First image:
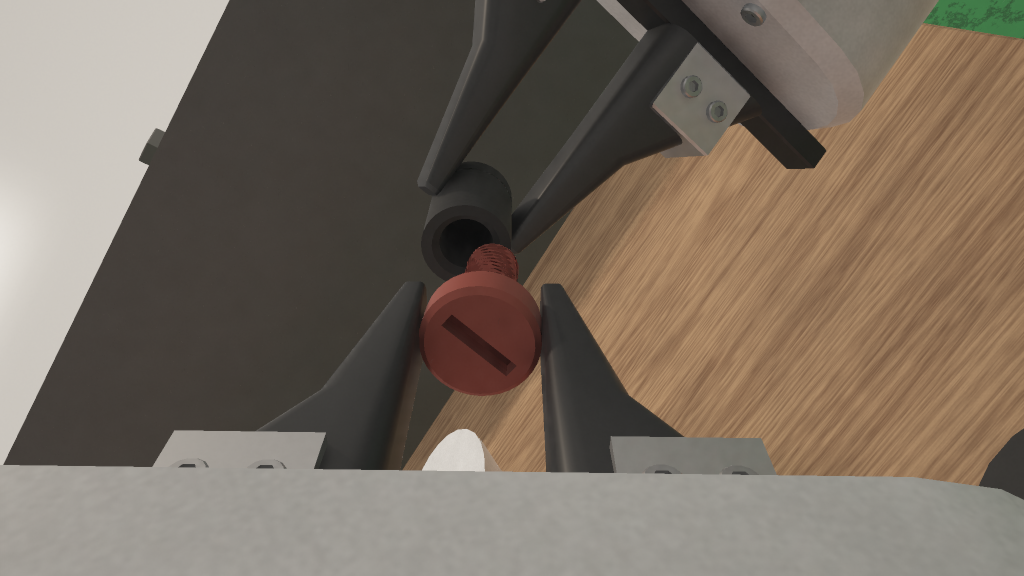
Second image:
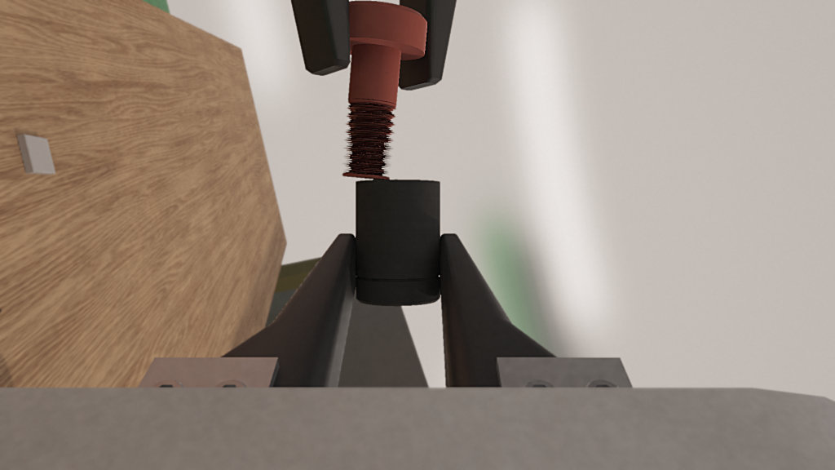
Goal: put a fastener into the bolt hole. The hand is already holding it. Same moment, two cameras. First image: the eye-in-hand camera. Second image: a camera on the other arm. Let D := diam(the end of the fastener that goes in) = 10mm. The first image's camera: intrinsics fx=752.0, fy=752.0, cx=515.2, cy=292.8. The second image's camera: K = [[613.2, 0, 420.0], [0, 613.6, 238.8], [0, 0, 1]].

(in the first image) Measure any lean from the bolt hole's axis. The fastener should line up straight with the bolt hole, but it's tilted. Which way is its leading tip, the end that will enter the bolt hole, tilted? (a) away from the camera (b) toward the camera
a

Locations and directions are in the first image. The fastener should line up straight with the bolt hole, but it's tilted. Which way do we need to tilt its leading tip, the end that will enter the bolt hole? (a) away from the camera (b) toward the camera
b
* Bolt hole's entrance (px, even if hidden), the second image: [397, 181]
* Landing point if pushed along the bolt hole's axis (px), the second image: [365, 181]
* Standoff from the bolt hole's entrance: 0.6 mm

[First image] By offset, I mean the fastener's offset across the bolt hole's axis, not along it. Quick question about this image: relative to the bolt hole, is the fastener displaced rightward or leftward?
It's displaced rightward.

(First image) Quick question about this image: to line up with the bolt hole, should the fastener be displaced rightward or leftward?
It should be displaced leftward.
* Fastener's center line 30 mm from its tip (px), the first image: [480, 339]
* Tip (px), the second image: [365, 178]
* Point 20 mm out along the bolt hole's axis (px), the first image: [458, 299]
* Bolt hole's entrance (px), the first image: [466, 246]

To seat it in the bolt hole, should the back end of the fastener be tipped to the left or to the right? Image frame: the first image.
right

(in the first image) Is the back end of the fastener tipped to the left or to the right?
left
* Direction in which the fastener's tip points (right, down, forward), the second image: [-0.09, 0.99, 0.09]
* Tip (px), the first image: [493, 266]
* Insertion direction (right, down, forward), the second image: [0.00, 1.00, 0.04]

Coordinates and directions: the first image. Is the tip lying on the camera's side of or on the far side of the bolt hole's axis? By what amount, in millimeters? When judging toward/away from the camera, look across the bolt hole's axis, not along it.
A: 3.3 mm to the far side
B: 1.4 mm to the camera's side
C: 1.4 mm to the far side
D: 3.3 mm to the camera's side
A
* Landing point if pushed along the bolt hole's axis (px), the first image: [493, 265]
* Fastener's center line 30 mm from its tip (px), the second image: [378, 25]

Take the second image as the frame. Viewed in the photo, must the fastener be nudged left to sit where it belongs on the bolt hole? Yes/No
No
